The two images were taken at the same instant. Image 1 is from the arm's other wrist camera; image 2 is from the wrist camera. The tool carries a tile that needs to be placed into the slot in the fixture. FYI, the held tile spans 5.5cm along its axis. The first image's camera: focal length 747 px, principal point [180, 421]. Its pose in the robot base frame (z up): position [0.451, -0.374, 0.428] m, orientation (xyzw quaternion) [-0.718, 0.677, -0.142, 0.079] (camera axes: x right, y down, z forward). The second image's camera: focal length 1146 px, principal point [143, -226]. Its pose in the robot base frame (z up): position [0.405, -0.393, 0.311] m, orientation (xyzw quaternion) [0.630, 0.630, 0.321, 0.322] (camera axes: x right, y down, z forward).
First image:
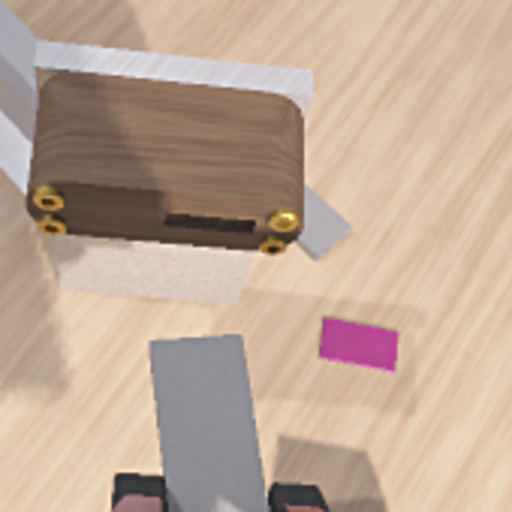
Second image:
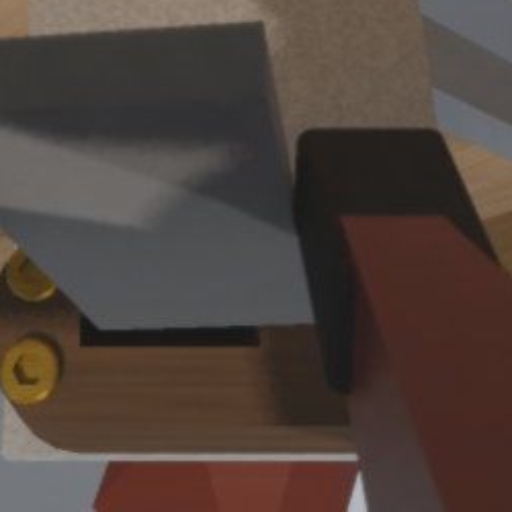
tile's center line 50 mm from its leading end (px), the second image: [96, 103]
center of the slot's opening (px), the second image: [169, 320]
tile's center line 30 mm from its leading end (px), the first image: [214, 484]
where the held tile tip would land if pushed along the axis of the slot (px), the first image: [200, 212]
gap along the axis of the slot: 30.2 mm
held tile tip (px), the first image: [195, 340]
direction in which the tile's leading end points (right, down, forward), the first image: [-0.12, -0.95, 0.29]
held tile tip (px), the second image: [205, 301]
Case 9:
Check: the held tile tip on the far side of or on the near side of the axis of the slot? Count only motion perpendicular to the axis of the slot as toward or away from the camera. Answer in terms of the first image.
near side
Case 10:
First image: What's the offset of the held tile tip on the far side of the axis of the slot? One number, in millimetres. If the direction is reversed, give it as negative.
-4.3
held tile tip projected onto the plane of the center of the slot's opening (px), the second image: [194, 360]
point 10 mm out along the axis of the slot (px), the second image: [171, 301]
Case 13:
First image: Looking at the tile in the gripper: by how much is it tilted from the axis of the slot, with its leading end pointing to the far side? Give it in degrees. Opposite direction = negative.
-1
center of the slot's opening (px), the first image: [210, 223]
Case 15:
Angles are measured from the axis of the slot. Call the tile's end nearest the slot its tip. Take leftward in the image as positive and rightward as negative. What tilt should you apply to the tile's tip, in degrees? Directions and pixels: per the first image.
-9°
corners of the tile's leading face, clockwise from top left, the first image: [149, 339], [242, 333], [238, 341], [148, 348]
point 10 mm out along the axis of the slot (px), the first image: [208, 263]
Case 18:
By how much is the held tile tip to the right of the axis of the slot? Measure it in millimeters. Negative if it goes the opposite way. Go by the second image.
2.6
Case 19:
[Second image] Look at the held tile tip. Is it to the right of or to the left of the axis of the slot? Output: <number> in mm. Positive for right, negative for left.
2.6
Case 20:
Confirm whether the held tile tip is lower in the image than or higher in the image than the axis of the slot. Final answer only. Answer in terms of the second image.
lower
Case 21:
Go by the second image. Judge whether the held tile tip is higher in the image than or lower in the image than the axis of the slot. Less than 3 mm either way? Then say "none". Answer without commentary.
lower
